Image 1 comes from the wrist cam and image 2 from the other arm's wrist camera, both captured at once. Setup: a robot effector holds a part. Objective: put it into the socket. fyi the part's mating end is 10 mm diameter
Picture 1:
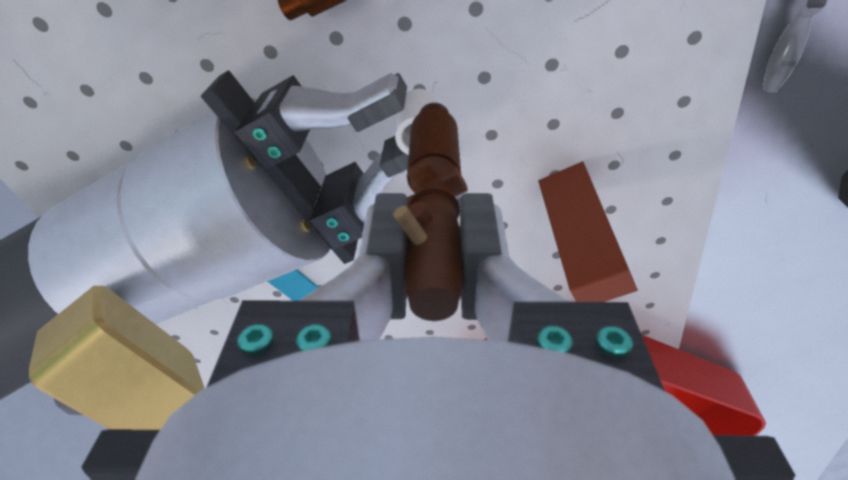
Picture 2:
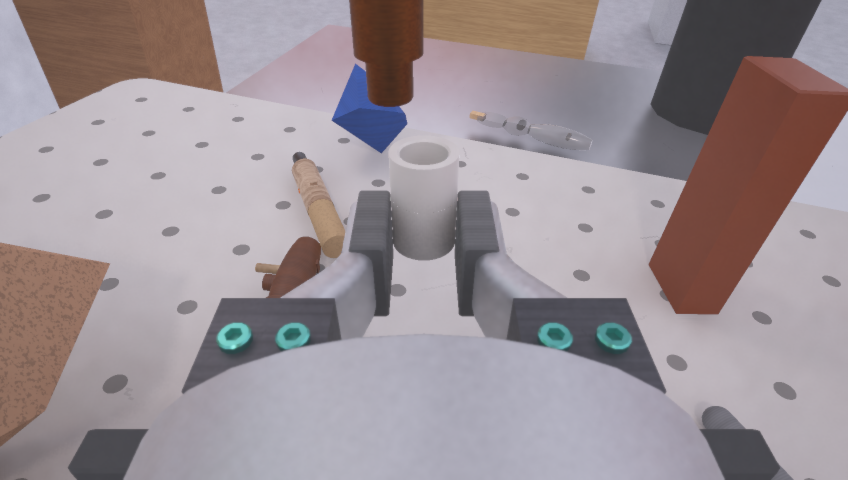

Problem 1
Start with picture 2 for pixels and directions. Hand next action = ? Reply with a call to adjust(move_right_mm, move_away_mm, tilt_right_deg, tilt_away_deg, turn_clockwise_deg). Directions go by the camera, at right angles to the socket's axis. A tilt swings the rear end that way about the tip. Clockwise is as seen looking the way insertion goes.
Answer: adjust(6.9, -10.6, 0, 0, 0)
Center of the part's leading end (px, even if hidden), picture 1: (434, 116)
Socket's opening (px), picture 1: (417, 137)
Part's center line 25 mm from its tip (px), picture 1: (434, 156)
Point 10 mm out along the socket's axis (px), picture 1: (416, 151)
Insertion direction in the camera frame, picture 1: [0.02, -0.63, 0.77]
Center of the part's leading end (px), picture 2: (390, 98)
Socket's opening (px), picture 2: (424, 151)
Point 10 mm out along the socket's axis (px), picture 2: (424, 106)
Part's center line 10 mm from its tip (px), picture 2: (388, 51)
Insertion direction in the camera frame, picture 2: [0.00, 0.78, 0.62]
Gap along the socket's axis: 7.5 mm
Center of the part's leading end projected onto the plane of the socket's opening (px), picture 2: (392, 129)
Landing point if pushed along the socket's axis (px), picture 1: (434, 106)
